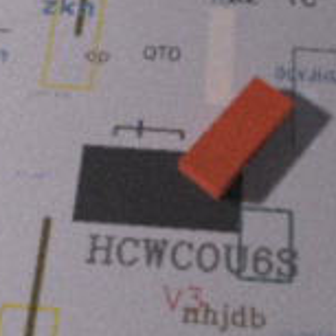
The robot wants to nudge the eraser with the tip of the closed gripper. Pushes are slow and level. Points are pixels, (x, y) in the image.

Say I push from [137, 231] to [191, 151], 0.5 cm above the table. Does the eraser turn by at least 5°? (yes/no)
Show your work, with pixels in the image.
In the image, it goes mostly up.
The center of mass is at [237, 136].
The push's line passes left of the center of mass.
Pushing up, left of the center of mass, turns it clockwise.
Answer: yes
